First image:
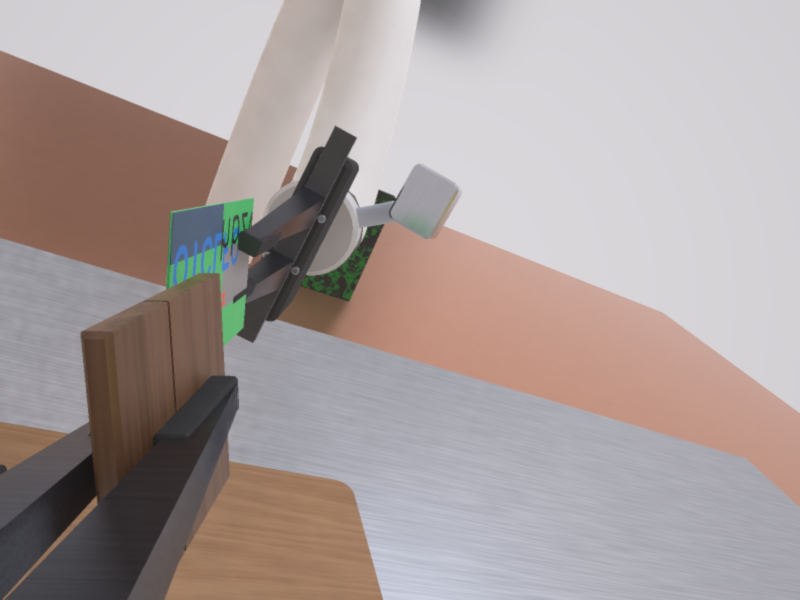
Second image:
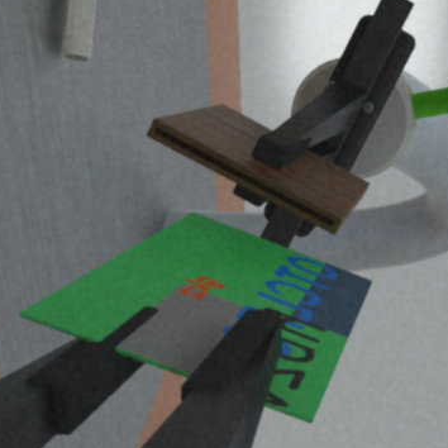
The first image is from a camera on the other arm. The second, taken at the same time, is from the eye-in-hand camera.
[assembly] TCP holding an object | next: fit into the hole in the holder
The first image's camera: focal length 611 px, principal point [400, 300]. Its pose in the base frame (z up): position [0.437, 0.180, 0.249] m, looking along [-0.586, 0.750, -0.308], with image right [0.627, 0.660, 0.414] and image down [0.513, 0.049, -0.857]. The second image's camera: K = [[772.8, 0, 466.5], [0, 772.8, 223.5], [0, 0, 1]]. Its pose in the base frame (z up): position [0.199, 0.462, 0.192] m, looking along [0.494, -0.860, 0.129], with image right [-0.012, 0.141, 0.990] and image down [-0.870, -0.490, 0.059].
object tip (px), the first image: [166, 311]
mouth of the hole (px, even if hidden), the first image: [215, 377]
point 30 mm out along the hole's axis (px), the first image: [243, 347]
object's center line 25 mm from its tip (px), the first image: [197, 293]
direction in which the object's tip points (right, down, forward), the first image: [-0.01, 0.21, -0.98]
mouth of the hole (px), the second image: [245, 177]
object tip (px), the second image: [283, 247]
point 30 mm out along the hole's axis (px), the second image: [210, 197]
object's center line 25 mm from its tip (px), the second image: [260, 272]
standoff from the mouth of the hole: 1.0 mm
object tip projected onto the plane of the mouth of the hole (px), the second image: [284, 247]
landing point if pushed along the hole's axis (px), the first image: [164, 312]
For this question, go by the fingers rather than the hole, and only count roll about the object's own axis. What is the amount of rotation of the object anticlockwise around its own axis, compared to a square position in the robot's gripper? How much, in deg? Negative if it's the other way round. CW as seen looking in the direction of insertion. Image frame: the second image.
-20
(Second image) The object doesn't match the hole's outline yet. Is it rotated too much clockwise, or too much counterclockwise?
It's rotated too much counterclockwise.
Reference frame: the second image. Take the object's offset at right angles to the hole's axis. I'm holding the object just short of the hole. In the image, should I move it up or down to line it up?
up
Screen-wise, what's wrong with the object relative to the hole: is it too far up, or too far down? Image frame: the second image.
It's too far down on the screen.
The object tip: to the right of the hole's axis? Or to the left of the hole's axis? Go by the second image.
right
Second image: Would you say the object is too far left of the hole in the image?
No
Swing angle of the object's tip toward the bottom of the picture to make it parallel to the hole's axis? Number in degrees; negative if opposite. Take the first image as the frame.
0
